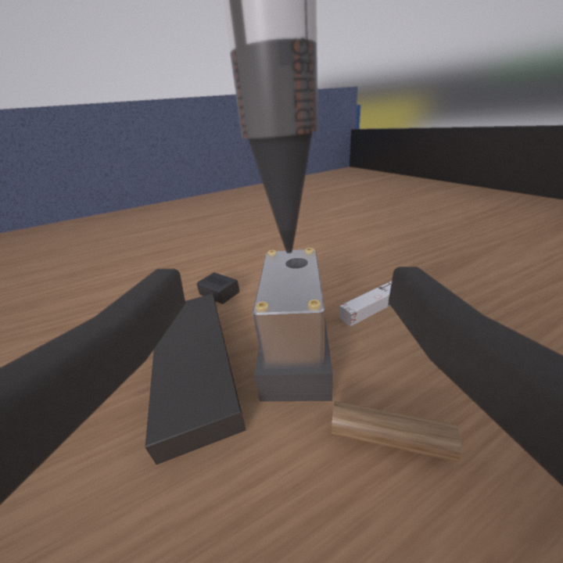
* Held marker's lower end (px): [289, 252]
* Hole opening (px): [296, 263]
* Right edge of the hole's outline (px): [308, 262]
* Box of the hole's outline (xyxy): [285, 257, 308, 268]
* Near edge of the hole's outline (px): [297, 268]
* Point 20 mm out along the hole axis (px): [295, 237]
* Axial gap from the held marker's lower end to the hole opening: 63.3 mm
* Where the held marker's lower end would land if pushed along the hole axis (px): [301, 406]
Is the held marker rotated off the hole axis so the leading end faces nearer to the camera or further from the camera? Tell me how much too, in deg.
0 degrees
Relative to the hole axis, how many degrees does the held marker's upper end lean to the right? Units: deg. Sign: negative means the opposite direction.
0
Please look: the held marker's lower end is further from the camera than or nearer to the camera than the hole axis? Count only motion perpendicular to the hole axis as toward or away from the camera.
Nearer
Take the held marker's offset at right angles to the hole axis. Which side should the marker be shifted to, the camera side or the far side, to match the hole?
The far side, 114.7 mm.
